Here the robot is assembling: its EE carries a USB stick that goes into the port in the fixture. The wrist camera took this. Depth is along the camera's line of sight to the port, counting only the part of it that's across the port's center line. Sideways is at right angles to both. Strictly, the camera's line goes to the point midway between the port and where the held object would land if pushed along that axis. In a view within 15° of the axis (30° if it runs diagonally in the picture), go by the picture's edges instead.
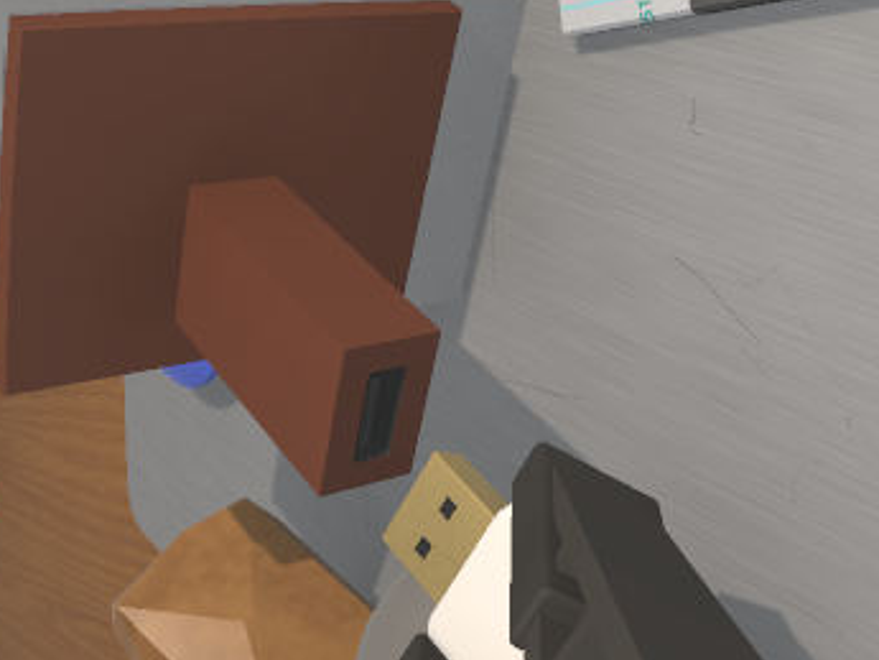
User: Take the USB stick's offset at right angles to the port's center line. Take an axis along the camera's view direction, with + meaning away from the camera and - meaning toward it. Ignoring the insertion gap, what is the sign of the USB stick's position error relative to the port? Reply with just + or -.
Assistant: +
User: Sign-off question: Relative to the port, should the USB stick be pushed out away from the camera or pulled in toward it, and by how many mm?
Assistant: In toward the camera, 0.9 mm
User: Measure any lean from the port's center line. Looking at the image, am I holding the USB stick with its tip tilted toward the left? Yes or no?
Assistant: No
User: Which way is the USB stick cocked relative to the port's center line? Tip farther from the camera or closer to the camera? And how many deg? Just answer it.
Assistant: Closer, 2°
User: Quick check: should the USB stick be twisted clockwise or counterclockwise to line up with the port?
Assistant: counterclockwise
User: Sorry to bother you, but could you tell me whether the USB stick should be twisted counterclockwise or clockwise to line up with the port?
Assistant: Counterclockwise
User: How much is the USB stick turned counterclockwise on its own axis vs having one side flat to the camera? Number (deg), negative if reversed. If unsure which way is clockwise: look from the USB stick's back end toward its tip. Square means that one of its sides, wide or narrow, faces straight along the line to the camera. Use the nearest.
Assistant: 29
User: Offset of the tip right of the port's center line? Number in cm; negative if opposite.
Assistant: -0.27
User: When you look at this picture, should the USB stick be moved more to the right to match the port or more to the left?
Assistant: right
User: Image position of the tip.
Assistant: [420, 495]
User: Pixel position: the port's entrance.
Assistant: [379, 415]
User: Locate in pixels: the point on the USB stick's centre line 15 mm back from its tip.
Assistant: [501, 587]
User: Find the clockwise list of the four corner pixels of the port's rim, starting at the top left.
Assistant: [369, 373], [407, 365], [389, 455], [352, 464]
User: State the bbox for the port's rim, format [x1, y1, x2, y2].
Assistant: [352, 365, 407, 464]
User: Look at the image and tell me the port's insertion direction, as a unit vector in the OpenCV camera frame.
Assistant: [-0.60, -0.46, 0.66]
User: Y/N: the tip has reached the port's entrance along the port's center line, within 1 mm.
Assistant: No
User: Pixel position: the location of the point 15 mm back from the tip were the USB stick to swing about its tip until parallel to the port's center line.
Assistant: [503, 582]
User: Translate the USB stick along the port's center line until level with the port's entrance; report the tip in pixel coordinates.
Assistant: [365, 435]
